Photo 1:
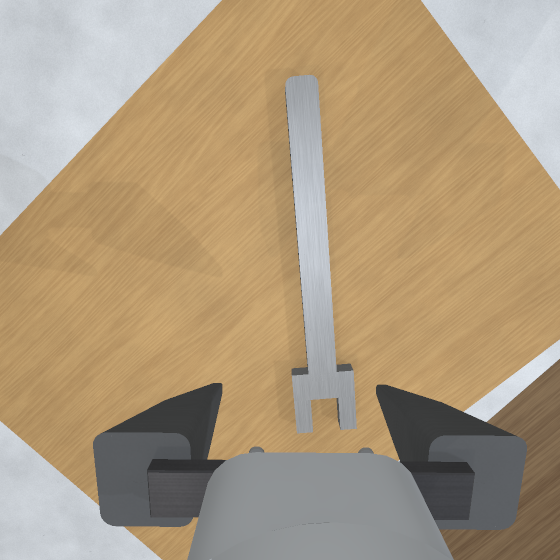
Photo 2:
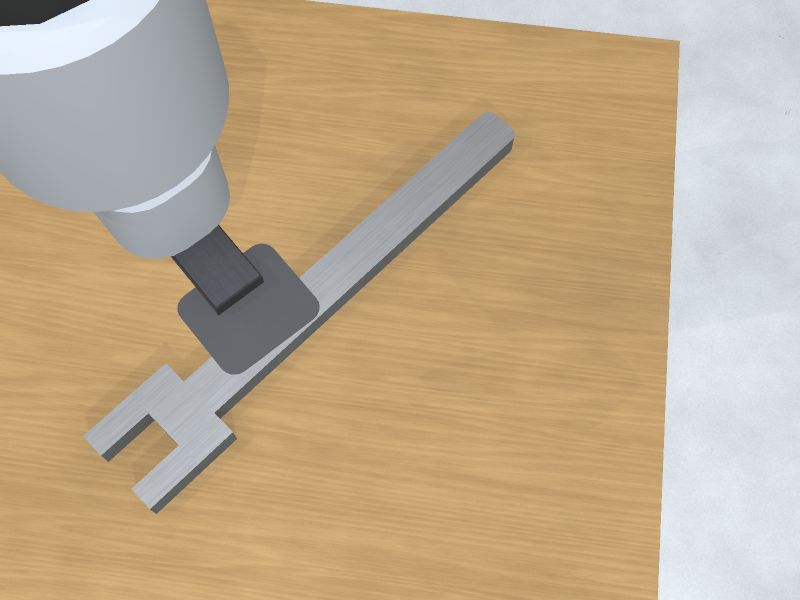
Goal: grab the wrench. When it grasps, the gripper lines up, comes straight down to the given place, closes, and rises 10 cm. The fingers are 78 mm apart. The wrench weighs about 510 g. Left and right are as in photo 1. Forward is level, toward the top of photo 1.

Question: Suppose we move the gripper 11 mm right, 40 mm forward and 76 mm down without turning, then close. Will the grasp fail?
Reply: No

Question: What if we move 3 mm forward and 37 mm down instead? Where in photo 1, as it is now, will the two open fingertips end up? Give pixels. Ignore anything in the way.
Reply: (232, 353) and (360, 354)

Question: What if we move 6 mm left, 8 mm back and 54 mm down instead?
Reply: (227, 358) and (345, 359)
